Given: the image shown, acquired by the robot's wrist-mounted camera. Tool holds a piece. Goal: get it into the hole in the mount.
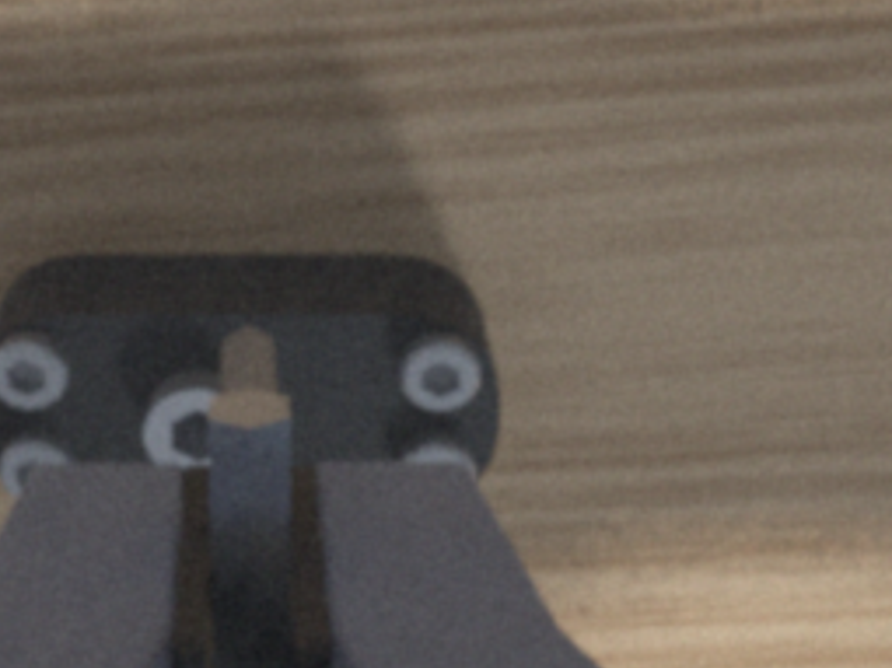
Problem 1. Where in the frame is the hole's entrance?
(198, 436)

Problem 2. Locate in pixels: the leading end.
(248, 351)

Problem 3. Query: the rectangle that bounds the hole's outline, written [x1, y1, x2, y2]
[170, 411, 226, 461]

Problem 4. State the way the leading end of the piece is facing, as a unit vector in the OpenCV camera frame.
[0.01, -0.20, 0.98]

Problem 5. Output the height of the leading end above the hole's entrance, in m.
0.0004 m

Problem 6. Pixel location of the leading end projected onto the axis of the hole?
(198, 439)

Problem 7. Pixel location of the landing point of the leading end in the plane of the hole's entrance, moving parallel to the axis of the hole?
(248, 349)

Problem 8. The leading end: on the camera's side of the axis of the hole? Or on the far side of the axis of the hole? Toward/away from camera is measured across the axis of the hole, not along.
camera's side

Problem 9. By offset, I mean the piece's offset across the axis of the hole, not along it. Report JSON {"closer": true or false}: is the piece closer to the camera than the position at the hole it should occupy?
{"closer": true}

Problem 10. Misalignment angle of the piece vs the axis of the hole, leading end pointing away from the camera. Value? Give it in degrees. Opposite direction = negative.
9

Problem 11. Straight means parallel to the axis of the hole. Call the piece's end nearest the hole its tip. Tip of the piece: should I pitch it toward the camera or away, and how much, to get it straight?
Toward, 9°
